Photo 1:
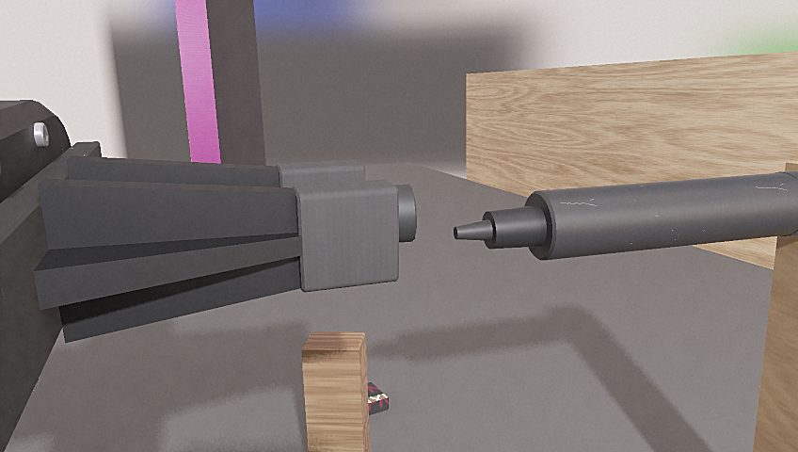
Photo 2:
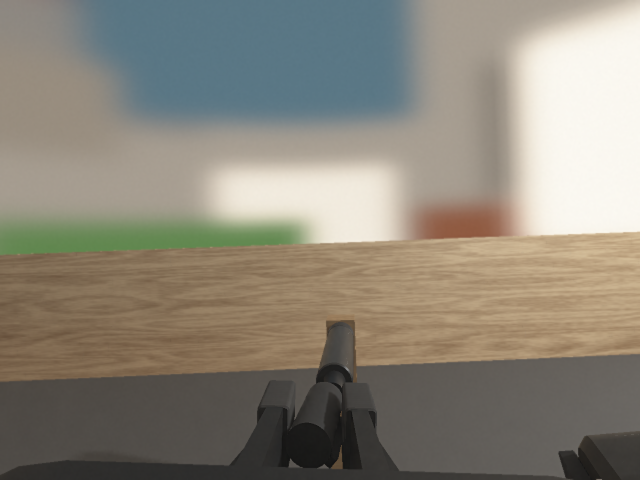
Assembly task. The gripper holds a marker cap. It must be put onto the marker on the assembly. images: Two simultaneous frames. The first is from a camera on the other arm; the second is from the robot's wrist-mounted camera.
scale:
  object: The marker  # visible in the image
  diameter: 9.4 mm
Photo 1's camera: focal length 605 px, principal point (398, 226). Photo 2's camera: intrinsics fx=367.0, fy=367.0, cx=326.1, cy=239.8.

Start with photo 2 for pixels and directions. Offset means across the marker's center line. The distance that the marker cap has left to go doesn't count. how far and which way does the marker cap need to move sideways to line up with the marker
2.5 mm right

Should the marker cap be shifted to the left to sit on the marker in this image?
No

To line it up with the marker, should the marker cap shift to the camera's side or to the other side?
the other side

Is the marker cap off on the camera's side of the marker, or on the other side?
the camera's side

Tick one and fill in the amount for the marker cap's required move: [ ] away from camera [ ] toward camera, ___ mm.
Away from camera, 4.7 mm

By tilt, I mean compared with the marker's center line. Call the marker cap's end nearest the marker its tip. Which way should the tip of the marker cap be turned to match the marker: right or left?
Left
